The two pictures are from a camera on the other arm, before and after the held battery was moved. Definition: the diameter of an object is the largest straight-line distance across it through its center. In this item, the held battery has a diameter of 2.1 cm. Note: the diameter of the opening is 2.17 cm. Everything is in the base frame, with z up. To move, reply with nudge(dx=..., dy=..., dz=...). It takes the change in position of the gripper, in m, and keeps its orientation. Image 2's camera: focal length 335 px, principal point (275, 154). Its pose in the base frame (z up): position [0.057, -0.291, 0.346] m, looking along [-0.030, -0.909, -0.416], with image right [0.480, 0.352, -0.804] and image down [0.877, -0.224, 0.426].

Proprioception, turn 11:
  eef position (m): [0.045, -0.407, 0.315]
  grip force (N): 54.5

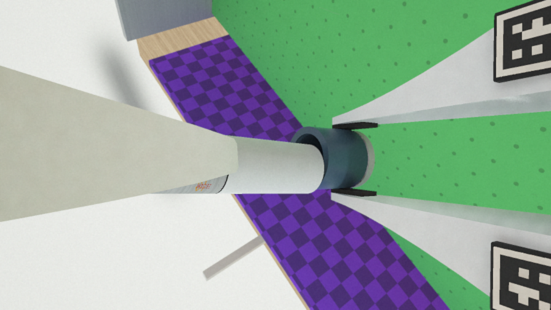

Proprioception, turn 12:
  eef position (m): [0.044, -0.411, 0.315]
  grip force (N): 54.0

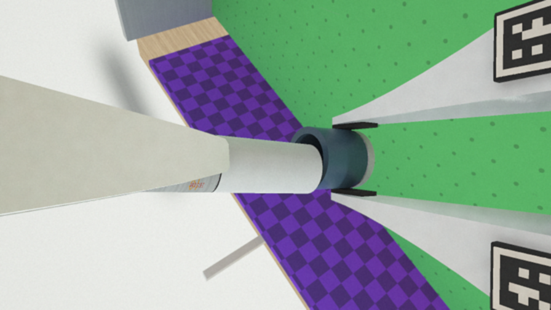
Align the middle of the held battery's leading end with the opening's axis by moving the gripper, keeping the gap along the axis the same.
nudge(dx=-0.005, dy=-0.001, dz=-0.002)
